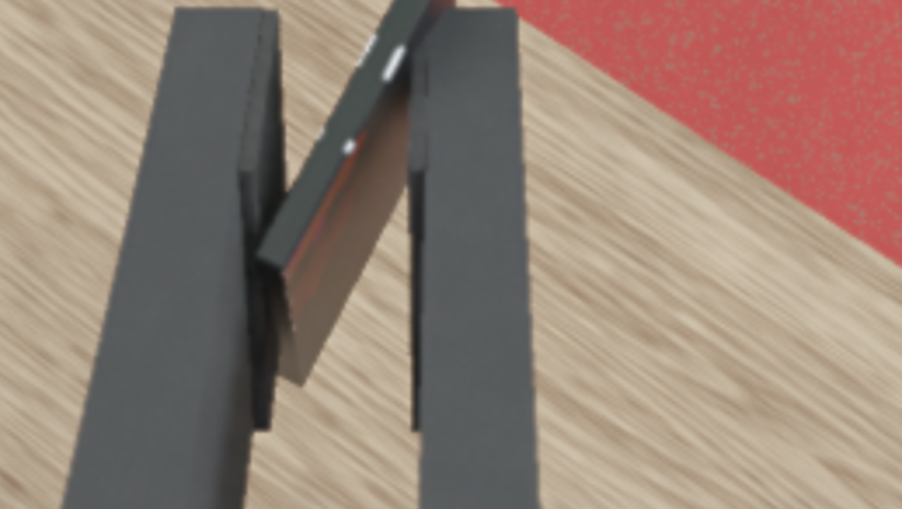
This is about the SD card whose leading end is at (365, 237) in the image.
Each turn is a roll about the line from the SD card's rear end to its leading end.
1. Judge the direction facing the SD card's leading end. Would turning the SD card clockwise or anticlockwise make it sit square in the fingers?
clockwise

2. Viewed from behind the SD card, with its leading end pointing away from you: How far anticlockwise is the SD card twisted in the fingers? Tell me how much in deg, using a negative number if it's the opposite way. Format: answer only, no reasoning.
-25.9

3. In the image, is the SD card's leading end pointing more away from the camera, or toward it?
away
